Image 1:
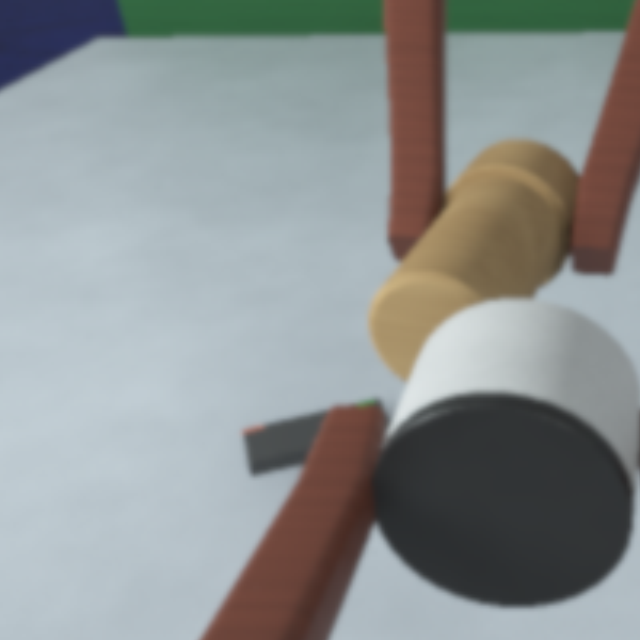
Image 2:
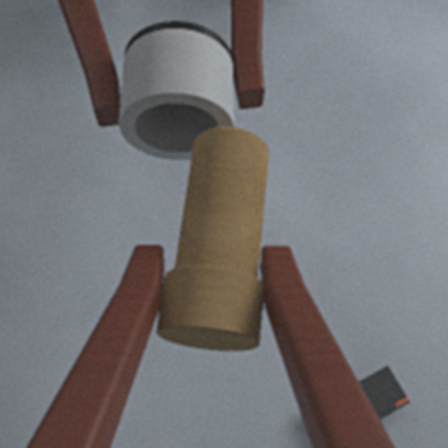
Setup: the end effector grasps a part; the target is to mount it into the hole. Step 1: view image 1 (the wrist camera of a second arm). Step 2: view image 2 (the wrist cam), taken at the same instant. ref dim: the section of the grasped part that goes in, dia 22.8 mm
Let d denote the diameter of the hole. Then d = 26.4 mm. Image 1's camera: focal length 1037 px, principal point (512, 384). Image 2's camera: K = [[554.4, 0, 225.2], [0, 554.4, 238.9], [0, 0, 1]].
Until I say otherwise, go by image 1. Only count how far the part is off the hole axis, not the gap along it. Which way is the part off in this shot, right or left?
It's off to the left.

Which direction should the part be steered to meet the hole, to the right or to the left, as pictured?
It should be steered to the right.

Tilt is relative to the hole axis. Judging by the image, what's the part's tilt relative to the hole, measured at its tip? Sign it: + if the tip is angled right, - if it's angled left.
-7.4°

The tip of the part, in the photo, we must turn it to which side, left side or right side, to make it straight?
right
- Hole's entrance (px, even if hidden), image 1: (526, 398)
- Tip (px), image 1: (430, 338)
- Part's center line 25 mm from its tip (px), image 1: (476, 272)
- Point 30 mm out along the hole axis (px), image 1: (549, 302)
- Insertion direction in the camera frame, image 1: [-0.15, 0.56, -0.82]
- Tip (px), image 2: (231, 145)
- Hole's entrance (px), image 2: (177, 129)
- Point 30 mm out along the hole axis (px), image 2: (174, 215)
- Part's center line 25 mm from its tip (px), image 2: (222, 221)
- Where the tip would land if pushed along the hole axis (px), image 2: (231, 121)
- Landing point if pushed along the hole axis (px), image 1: (419, 368)

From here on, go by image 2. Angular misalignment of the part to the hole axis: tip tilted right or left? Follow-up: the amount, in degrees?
7.1 degrees right

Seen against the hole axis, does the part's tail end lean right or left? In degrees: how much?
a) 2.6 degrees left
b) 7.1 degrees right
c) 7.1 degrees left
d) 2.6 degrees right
c
